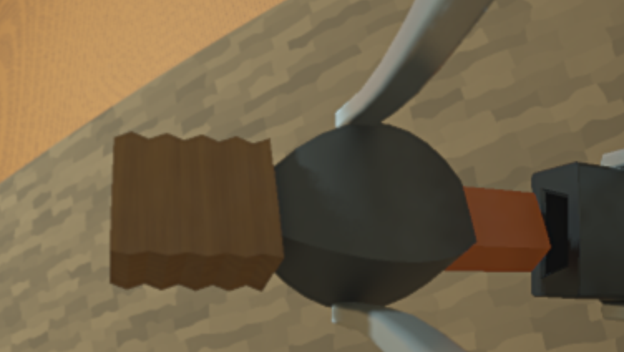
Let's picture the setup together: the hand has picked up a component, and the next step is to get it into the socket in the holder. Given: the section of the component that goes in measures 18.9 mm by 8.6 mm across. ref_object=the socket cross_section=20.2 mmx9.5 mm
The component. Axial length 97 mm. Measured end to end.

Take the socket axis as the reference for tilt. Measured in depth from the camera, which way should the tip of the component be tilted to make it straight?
Toward the camera

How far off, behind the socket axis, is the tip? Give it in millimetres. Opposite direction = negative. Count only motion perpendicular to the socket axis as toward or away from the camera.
+2.0

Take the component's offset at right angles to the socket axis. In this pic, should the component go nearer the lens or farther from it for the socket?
Nearer

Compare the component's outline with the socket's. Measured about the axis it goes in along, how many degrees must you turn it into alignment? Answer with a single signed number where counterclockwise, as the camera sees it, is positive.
-23 degrees

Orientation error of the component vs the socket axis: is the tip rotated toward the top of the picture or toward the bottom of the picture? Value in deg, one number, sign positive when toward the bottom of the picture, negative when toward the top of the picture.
-1

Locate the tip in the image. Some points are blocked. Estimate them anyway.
x=533, y=228

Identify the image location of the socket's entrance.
x=554, y=231

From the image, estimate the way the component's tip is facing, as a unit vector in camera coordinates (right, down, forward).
[0.99, 0.02, 0.10]

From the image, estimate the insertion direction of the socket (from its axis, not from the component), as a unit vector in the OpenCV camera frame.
[1.00, 0.04, 0.03]

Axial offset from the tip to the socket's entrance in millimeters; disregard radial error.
5.1 mm

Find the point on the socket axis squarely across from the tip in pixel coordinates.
x=537, y=230

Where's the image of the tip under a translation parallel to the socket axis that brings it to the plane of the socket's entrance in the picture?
x=549, y=229

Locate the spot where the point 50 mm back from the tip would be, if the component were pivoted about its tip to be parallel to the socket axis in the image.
x=339, y=215
